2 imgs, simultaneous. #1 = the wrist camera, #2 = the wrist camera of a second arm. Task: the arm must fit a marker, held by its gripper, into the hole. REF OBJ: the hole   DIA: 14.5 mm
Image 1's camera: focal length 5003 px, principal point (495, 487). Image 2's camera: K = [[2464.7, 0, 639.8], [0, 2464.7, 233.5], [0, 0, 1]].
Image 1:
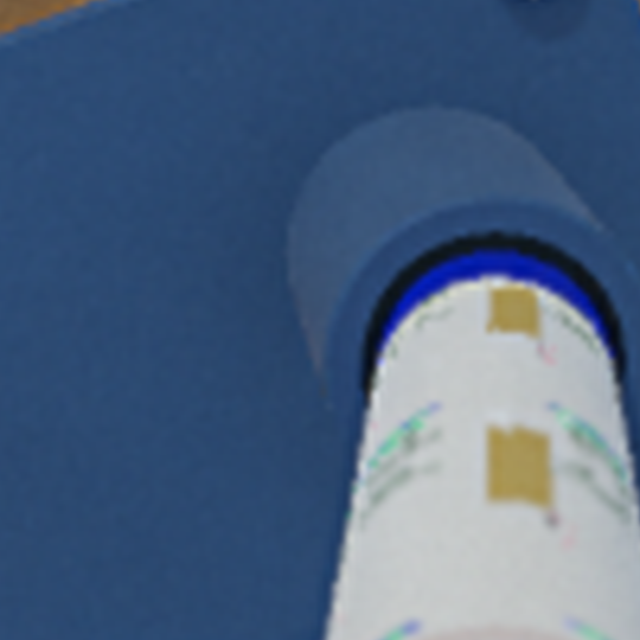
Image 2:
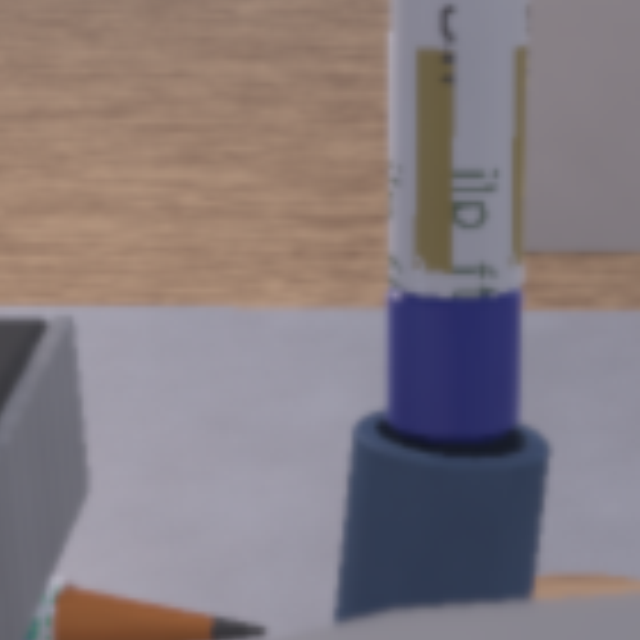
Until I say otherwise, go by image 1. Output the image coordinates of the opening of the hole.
(494, 363)

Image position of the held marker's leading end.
(495, 365)

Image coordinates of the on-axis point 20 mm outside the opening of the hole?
(527, 425)

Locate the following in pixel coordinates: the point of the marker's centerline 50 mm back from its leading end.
(495, 506)

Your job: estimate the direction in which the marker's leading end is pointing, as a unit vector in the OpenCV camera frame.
[0.00, -0.15, 0.99]

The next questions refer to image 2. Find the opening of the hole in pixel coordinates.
(452, 434)

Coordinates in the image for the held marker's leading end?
(453, 428)

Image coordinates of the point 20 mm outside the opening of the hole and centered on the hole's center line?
(475, 227)

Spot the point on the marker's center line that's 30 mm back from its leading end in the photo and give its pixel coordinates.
(457, 112)

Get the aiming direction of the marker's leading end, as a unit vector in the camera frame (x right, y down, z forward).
[-0.03, 0.98, 0.21]

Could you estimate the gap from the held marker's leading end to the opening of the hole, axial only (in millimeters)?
0.6 mm

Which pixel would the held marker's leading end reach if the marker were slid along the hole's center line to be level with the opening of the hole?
(452, 434)

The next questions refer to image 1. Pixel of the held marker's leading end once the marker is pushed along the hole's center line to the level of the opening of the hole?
(494, 363)

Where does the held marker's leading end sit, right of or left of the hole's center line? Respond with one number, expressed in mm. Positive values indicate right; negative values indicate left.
0.0
